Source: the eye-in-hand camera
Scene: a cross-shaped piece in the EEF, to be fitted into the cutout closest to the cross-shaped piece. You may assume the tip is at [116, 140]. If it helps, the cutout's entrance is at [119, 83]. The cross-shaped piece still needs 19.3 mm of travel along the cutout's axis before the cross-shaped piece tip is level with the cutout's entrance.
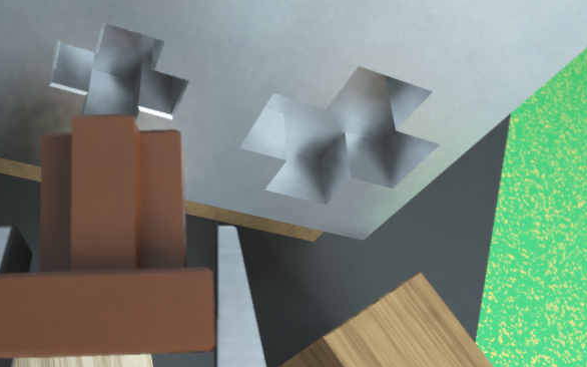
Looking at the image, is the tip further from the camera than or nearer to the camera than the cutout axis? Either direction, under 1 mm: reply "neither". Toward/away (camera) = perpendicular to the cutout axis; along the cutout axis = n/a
neither

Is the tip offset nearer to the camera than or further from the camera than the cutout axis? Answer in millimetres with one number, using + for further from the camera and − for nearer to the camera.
-0.6

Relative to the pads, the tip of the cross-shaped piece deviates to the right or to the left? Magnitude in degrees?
2° left

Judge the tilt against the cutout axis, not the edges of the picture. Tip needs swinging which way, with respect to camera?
Away from the camera.

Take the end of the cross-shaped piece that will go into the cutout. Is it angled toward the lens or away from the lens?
Toward the lens

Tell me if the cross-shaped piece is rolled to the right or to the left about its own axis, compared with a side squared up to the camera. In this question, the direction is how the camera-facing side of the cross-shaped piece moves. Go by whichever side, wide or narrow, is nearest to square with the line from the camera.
left

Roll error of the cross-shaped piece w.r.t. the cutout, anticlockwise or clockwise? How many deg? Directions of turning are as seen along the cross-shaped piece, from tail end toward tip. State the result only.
21° anticlockwise

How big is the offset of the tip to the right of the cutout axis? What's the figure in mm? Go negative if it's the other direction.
+0.9

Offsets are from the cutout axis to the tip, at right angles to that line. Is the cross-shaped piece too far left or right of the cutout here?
right
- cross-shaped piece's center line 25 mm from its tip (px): [116, 243]
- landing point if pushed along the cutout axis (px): [123, 82]
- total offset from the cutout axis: 1.1 mm
